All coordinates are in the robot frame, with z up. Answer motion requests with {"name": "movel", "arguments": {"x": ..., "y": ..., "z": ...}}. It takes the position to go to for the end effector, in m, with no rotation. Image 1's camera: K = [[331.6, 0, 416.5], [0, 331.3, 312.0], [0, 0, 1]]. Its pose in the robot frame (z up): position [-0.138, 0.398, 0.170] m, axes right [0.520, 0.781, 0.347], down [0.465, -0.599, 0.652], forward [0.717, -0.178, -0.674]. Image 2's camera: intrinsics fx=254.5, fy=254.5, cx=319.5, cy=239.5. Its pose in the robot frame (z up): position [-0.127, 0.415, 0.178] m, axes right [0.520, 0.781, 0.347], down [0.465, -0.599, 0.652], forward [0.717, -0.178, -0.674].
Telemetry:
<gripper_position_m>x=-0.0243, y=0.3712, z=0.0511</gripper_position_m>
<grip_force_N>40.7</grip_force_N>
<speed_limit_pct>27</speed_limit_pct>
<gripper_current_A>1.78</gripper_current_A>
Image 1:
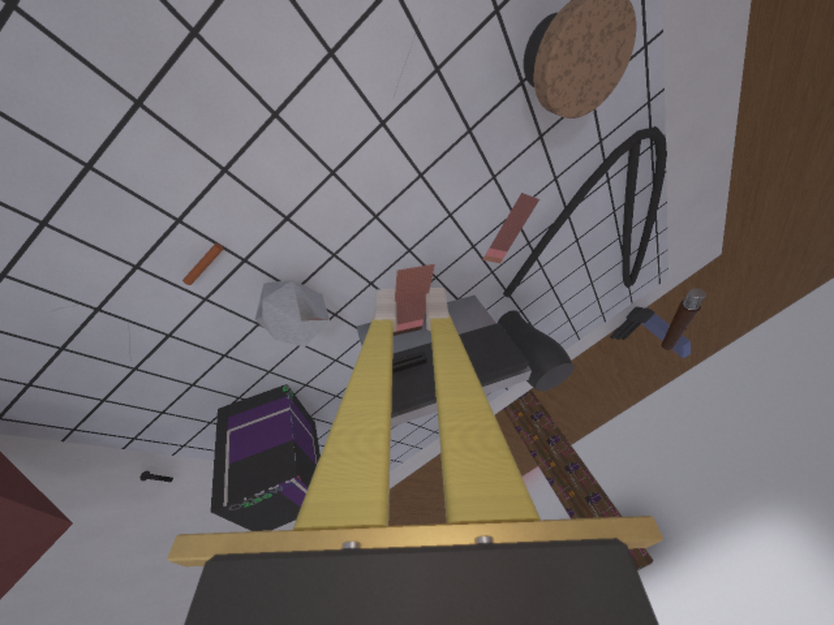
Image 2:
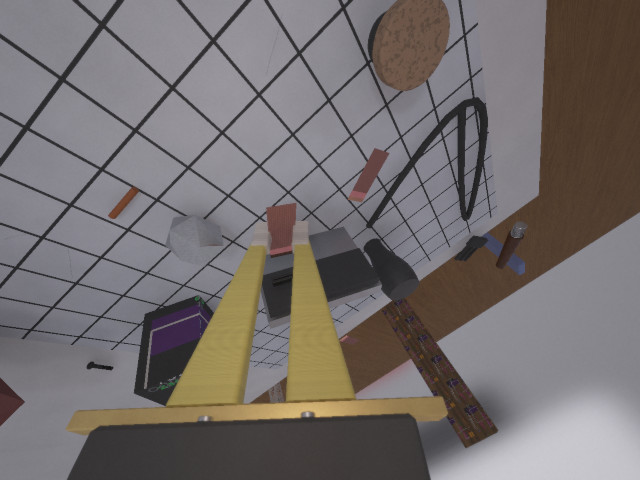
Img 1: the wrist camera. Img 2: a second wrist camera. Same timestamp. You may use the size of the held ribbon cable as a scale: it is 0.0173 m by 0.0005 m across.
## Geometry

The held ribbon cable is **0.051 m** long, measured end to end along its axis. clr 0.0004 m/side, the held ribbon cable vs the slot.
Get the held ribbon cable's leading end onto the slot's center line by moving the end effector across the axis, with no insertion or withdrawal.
{"name": "movel", "arguments": {"x": -0.0243, "y": 0.3711, "z": 0.0509}}

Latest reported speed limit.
27%
